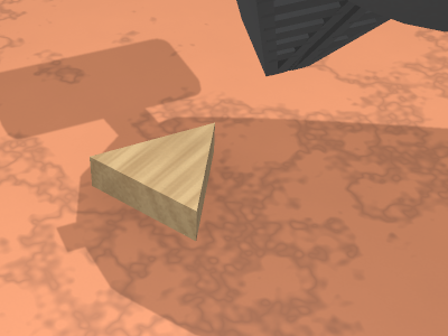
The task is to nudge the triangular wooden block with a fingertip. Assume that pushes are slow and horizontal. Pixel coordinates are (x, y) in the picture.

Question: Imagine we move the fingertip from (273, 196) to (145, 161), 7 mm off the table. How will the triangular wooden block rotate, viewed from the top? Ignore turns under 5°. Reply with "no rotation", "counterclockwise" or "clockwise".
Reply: counterclockwise
